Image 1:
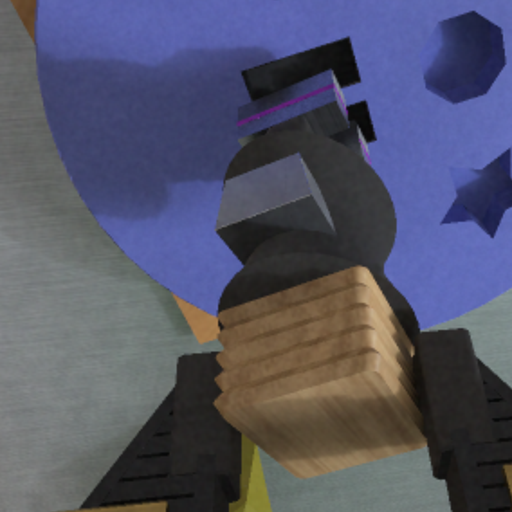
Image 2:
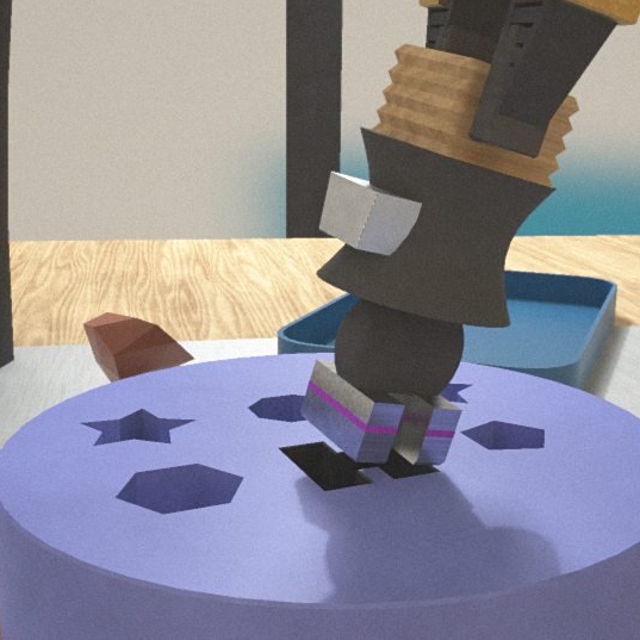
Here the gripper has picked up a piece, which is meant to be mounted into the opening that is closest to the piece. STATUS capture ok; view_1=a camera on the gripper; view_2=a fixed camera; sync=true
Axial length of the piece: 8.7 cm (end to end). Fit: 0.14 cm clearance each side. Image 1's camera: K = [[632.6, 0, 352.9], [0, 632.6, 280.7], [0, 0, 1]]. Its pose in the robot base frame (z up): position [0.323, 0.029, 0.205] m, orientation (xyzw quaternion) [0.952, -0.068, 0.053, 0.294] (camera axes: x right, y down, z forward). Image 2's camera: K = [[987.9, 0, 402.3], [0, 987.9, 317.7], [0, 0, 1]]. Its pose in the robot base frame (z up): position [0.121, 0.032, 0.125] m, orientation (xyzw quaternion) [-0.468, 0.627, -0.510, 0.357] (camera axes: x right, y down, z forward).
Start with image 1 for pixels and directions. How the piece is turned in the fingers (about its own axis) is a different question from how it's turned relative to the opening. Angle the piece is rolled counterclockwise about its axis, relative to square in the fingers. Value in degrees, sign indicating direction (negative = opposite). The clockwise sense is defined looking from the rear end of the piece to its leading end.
20.2
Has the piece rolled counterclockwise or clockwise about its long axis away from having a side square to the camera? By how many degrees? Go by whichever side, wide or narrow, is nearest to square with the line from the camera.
20.2° counterclockwise
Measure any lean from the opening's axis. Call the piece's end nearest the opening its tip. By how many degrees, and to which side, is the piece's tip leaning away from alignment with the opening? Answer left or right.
4.9 degrees, right
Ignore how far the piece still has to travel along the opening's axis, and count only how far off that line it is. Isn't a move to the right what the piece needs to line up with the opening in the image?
Yes
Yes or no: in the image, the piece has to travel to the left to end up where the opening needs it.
No
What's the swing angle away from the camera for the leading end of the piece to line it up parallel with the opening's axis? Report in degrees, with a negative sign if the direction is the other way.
15.1
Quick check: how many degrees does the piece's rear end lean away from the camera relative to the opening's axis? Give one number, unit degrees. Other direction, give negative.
15.1
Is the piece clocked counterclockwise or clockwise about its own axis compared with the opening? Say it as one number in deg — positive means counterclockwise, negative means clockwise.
7.9
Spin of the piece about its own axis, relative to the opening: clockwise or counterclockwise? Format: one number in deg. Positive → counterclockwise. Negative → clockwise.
7.9
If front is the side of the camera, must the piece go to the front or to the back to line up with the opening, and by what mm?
To the front, 2.2 mm.
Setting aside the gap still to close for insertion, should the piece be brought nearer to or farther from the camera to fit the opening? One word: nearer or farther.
nearer
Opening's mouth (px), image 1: (311, 107)
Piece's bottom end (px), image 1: (305, 124)
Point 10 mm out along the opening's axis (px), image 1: (315, 120)
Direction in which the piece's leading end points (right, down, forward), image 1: [-0.10, -0.76, 0.64]
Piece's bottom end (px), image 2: (370, 440)
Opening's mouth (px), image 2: (357, 459)
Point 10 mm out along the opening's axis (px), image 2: (357, 418)
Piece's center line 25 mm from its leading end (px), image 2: (403, 339)
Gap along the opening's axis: 5.3 mm
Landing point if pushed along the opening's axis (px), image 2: (370, 462)
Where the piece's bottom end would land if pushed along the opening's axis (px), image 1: (303, 117)
